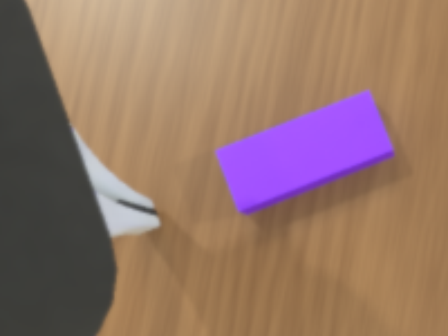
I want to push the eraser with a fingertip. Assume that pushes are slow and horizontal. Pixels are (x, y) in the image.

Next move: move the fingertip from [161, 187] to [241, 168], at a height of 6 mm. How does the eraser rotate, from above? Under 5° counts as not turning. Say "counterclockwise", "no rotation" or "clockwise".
no rotation
